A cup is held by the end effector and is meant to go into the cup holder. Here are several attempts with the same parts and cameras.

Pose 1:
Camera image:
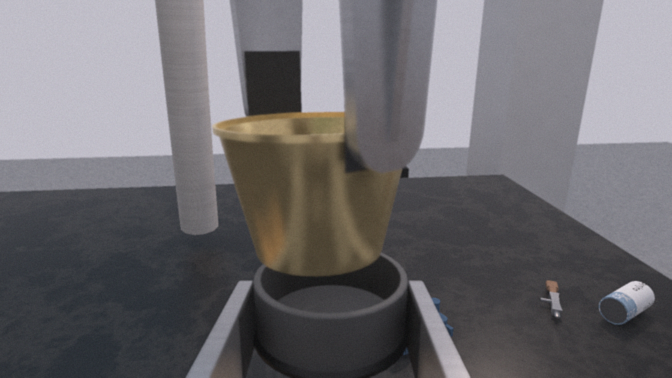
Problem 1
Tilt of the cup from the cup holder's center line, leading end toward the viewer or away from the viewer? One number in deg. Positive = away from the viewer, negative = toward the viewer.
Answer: -2

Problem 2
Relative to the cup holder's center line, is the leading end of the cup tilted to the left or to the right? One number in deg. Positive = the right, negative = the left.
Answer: 1
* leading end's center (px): (319, 248)

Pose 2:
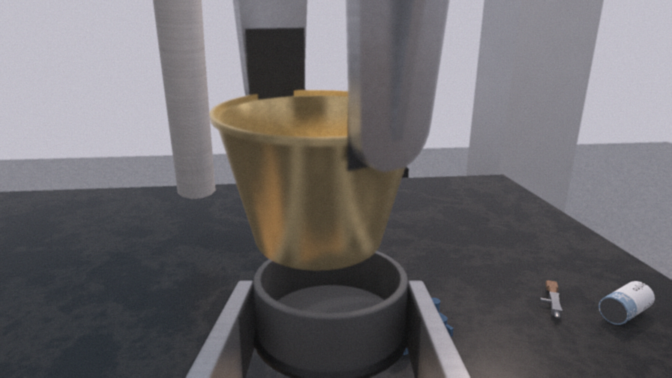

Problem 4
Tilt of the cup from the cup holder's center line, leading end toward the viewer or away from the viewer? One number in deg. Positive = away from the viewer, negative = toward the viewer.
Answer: 6

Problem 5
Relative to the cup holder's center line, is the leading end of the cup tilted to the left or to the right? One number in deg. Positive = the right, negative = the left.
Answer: -1
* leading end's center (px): (318, 235)

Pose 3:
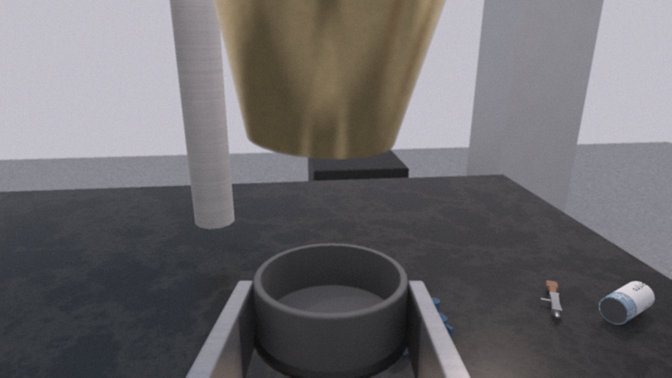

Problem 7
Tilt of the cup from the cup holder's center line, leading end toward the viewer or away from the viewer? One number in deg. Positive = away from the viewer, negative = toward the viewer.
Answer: 5

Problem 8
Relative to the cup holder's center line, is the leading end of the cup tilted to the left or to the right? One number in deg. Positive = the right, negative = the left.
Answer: -4
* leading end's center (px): (321, 135)

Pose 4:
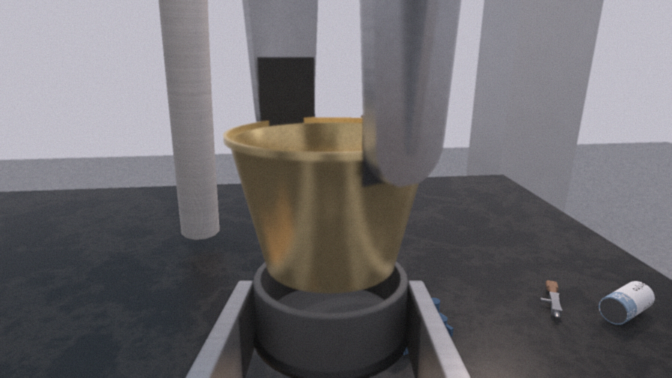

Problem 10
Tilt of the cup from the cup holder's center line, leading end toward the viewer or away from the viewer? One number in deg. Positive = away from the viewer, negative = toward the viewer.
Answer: 0

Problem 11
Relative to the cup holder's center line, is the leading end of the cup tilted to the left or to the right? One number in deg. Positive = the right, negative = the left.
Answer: 0
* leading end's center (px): (330, 260)

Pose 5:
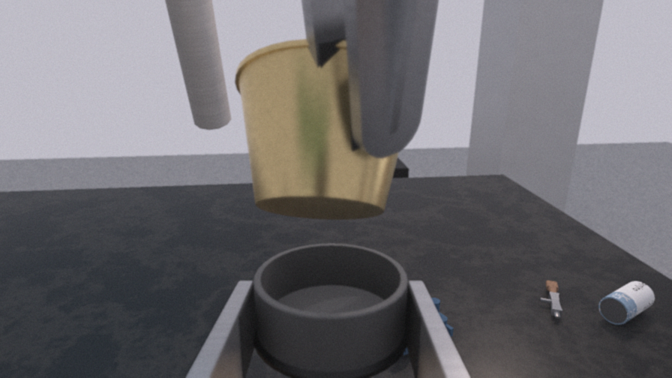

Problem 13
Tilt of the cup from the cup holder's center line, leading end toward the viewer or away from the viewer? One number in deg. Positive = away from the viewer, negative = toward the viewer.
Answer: -30

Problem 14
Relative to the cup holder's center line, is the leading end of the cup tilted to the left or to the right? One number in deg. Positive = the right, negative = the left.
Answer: -3
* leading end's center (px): (320, 209)

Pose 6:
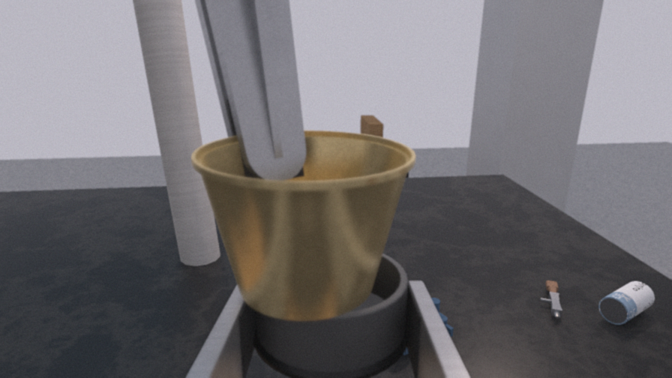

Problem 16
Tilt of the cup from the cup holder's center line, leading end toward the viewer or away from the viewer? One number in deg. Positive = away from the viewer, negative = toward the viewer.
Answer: 1

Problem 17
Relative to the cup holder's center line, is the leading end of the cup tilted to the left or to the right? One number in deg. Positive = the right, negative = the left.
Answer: -1
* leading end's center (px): (306, 281)

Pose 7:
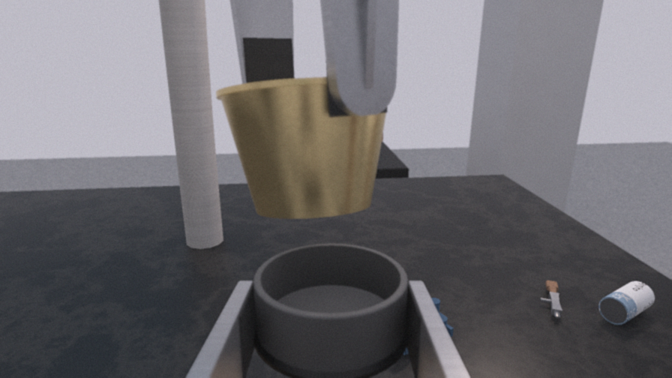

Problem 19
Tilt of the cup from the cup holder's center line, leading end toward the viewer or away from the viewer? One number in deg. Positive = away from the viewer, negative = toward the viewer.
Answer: -10

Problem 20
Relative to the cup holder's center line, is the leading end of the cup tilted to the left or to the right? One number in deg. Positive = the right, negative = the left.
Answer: 3
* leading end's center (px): (314, 207)

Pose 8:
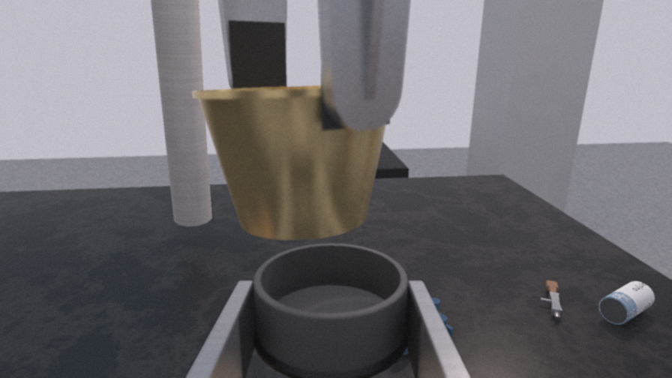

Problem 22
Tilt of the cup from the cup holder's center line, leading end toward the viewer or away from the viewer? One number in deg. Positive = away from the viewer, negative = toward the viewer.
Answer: -3

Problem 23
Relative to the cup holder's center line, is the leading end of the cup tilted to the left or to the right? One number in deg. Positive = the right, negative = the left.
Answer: 2
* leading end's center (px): (303, 218)
